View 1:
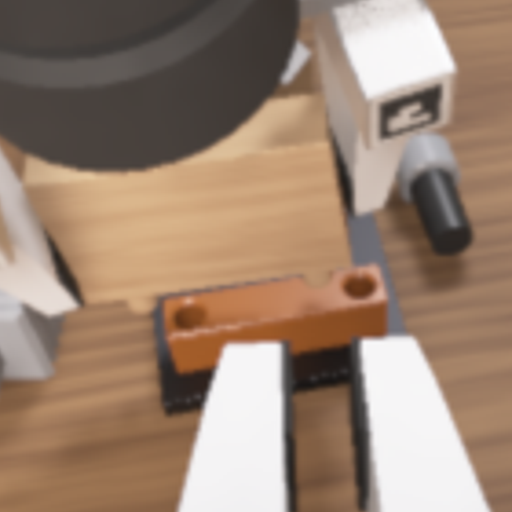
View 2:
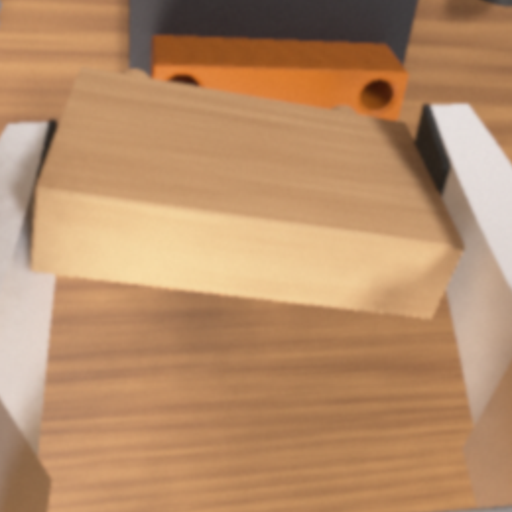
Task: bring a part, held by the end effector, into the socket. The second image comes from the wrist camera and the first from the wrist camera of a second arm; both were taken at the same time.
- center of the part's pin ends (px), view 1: (231, 290)
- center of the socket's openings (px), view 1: (274, 299)
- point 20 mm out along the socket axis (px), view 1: (267, 249)
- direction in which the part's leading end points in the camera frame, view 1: [0.11, 0.52, 0.85]
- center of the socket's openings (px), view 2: (283, 94)
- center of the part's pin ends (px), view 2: (239, 102)
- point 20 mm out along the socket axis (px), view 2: (301, 139)
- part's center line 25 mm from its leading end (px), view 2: (244, 163)
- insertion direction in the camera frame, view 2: [-0.18, -0.54, 0.83]
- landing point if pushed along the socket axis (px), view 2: (236, 90)
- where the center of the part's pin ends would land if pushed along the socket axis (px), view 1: (233, 304)
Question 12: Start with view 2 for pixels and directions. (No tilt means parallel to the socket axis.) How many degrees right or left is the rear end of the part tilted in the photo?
5.1° left.
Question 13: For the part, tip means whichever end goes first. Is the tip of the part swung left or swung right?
It's swung right.
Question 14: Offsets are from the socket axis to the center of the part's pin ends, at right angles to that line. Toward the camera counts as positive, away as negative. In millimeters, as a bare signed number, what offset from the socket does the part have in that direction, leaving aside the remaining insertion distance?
5
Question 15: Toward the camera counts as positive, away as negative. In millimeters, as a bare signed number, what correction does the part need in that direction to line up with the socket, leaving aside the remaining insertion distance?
-5
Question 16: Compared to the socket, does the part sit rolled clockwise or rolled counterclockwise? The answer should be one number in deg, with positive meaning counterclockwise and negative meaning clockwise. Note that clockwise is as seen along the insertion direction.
-6.6
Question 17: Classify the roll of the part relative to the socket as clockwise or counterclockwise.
clockwise
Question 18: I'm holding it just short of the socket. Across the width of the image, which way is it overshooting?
To the left.
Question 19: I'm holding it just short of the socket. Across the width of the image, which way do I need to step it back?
To the right.
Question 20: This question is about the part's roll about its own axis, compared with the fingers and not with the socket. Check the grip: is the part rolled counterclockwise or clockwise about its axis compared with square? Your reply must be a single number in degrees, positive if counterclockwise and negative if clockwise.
-13.5
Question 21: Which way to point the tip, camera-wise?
Toward the camera.
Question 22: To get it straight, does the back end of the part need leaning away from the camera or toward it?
Away from the camera
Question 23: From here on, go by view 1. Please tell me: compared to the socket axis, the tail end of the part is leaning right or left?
left
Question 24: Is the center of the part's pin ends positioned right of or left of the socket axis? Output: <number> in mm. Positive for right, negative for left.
-11
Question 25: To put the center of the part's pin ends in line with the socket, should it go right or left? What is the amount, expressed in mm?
11 mm right
